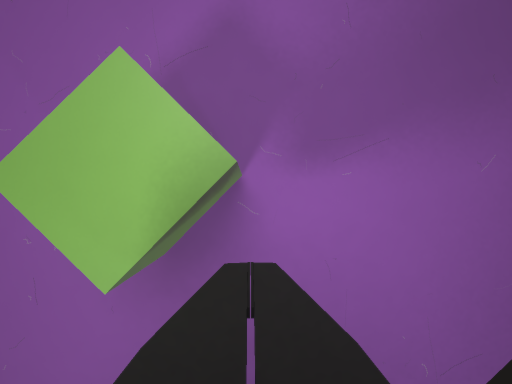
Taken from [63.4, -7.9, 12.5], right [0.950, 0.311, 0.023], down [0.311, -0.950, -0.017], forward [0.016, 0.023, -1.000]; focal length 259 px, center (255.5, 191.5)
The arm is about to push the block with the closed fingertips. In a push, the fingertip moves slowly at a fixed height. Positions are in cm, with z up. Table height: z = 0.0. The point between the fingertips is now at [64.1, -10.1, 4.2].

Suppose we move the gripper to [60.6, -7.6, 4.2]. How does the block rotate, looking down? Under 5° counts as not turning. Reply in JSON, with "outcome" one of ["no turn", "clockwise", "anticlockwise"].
{"outcome": "anticlockwise"}
